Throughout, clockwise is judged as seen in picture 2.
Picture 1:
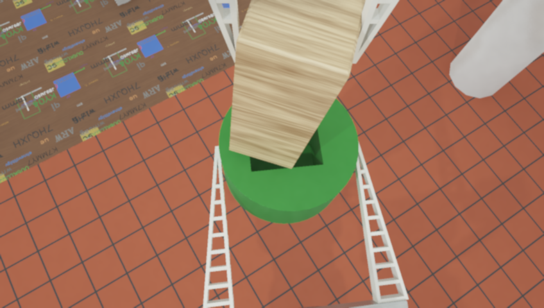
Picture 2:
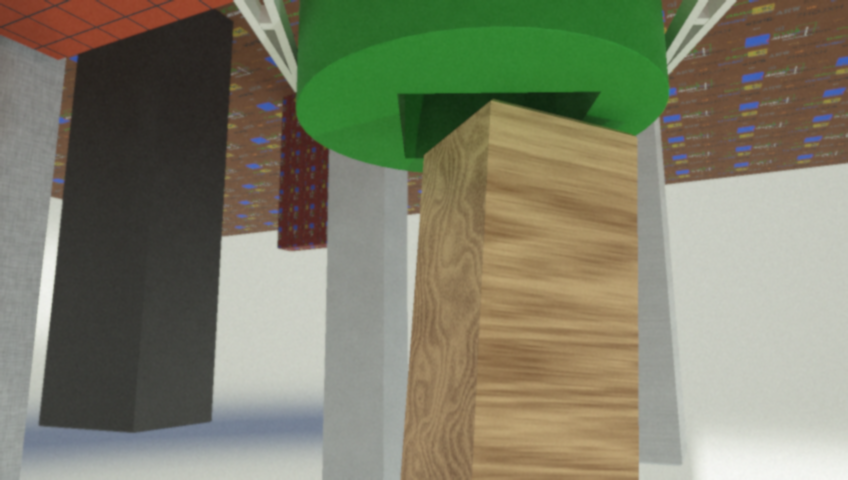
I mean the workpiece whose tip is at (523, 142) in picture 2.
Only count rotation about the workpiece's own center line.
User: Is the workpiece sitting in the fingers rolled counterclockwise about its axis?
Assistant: No

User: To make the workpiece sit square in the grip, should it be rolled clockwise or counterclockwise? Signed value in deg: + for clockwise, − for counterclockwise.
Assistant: -16
